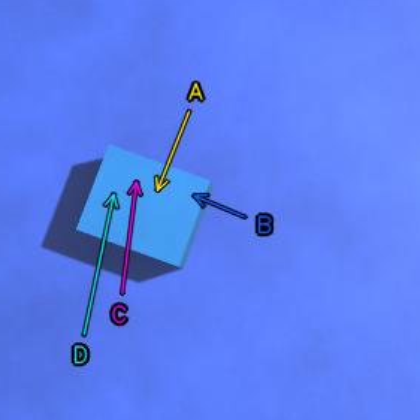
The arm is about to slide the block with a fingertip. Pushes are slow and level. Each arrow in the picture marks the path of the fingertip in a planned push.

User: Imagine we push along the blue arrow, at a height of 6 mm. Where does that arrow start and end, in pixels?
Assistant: From (245, 217) to (194, 196)

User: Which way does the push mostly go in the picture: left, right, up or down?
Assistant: left

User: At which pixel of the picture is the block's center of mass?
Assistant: (147, 208)

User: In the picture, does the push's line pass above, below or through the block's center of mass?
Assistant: Above it

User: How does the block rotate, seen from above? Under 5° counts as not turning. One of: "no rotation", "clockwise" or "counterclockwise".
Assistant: counterclockwise
